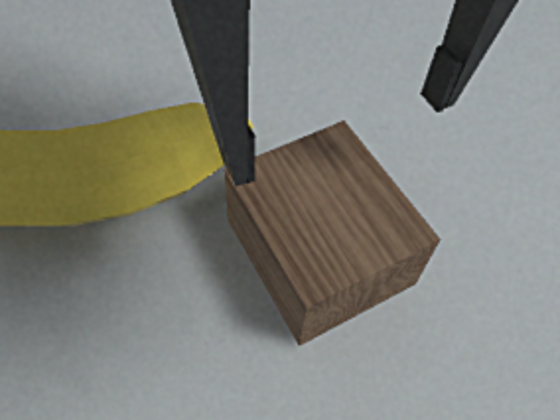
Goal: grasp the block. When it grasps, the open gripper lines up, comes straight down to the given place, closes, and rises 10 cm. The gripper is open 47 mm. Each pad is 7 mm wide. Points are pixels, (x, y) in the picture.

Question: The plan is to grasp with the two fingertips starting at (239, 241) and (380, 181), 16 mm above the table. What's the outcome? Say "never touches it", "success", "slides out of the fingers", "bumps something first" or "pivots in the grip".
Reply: success
